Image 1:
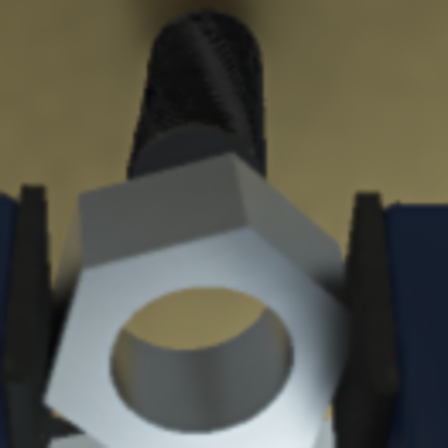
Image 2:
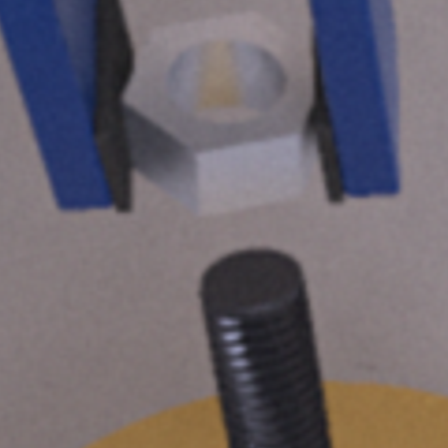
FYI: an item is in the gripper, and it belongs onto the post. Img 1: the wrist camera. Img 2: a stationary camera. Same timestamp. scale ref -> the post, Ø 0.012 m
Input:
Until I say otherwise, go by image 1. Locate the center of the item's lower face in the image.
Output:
(189, 280)
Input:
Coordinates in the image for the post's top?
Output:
(195, 192)
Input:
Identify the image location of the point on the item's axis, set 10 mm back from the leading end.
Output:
(201, 360)
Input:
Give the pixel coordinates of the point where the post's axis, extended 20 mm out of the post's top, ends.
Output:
(187, 287)
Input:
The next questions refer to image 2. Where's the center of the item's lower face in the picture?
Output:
(228, 146)
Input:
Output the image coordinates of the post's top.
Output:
(251, 277)
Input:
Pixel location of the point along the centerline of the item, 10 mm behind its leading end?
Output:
(225, 82)
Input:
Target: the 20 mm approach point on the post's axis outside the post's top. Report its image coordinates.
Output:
(225, 133)
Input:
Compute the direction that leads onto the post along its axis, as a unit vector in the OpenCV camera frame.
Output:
[0.00, 0.78, 0.62]
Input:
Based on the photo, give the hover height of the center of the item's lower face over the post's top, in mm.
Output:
18 mm
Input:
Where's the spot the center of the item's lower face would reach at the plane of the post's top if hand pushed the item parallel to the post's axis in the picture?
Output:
(251, 278)
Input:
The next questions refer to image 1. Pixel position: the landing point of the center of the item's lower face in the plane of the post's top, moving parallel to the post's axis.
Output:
(196, 194)
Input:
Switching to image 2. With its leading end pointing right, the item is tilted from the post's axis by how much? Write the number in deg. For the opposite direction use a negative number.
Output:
-5
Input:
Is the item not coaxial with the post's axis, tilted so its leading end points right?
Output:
no
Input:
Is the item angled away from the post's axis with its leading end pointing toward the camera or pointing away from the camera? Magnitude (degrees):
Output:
away, 11°
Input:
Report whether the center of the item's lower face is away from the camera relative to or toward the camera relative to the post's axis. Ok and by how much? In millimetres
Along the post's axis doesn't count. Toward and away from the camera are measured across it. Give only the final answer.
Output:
0 mm
